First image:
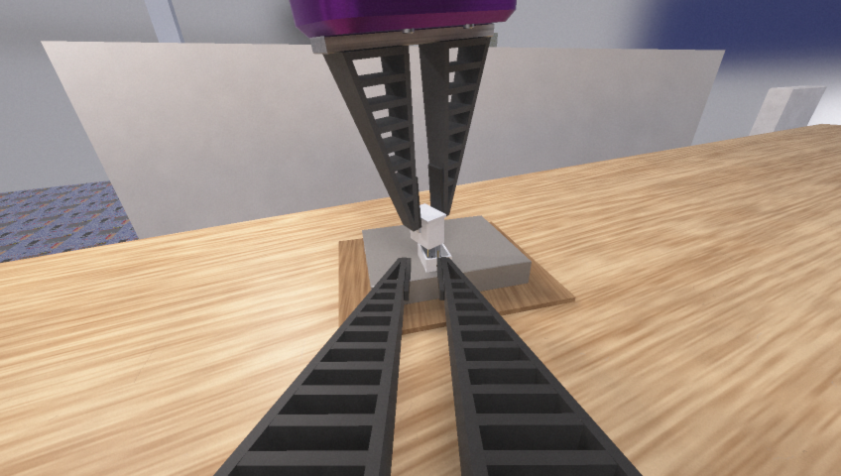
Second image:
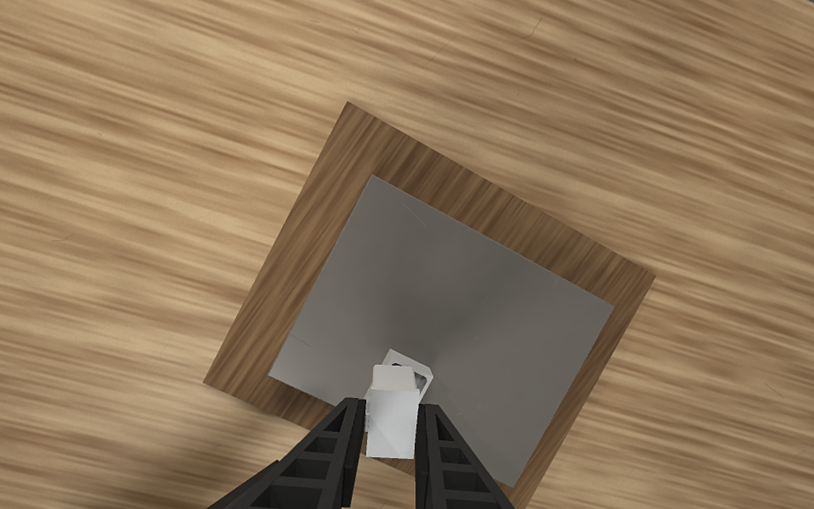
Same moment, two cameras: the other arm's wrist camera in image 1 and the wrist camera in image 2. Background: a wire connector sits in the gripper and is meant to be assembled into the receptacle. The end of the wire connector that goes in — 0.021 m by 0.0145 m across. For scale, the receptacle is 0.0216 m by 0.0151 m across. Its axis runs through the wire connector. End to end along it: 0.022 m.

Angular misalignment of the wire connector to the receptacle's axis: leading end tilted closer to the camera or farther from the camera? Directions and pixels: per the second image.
closer
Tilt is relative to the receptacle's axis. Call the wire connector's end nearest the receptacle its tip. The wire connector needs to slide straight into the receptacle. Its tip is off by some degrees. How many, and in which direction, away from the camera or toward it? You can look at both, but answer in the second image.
2.0 degrees, toward the camera.
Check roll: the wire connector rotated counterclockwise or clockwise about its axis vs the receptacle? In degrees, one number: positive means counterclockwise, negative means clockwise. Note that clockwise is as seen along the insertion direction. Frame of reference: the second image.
23.5
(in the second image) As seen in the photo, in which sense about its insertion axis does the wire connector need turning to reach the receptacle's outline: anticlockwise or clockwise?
clockwise
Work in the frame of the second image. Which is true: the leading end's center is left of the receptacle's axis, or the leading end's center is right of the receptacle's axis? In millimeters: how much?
2.0 mm left
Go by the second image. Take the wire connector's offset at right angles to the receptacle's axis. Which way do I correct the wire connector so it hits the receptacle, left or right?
right
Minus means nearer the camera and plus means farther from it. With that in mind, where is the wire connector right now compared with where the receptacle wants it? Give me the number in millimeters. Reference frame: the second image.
-4.3 mm
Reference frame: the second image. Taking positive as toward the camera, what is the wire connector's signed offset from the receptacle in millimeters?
+4.3 mm
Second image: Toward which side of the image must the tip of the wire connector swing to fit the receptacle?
Left
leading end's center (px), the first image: (427, 240)
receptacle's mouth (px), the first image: (434, 249)
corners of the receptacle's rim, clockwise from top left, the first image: (419, 244), (440, 241), (449, 255), (427, 258)
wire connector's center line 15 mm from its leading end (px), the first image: (426, 221)
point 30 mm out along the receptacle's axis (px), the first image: (433, 209)
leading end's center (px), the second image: (391, 392)
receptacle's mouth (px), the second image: (397, 395)
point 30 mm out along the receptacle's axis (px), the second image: (405, 435)
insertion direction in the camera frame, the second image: [-0.10, -0.11, 0.99]
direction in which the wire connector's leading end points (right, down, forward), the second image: [-0.05, -0.15, 0.99]
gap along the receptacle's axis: 6.9 mm
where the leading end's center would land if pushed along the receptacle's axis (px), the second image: (390, 385)
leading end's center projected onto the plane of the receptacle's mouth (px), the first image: (427, 248)
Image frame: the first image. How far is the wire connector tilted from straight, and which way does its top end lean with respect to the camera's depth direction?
3.8 degrees, top end toward the camera
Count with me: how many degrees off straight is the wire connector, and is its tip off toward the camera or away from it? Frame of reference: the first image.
3.8 degrees, away from the camera.
